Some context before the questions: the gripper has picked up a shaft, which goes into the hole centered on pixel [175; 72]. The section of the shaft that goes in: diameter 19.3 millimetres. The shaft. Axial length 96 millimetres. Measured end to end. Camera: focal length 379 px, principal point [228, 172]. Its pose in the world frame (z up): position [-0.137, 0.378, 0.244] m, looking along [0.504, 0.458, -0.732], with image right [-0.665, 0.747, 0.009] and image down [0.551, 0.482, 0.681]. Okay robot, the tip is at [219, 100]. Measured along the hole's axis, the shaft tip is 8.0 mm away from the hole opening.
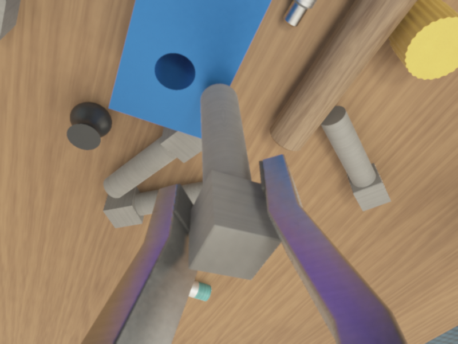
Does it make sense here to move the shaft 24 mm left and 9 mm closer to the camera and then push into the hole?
No. Tilt the shaft's back end 3° left, pivoting on its tip. Then make that move, and slide it straight in.
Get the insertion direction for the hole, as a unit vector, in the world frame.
[0.00, 0.00, -1.00]
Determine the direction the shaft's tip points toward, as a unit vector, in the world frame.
[0.06, -0.03, -1.00]
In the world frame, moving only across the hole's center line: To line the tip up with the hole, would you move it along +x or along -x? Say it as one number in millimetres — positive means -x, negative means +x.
-6
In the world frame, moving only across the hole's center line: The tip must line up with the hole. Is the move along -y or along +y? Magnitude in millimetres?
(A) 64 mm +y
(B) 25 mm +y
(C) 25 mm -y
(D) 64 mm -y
C
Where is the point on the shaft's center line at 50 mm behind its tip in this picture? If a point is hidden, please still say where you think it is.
[225, 163]
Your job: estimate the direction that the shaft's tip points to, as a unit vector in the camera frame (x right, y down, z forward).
[-0.07, -0.66, 0.75]
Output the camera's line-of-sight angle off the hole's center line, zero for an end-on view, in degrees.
29°
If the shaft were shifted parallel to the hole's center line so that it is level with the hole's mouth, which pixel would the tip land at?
[219, 92]
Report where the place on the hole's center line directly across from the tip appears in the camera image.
[173, 80]
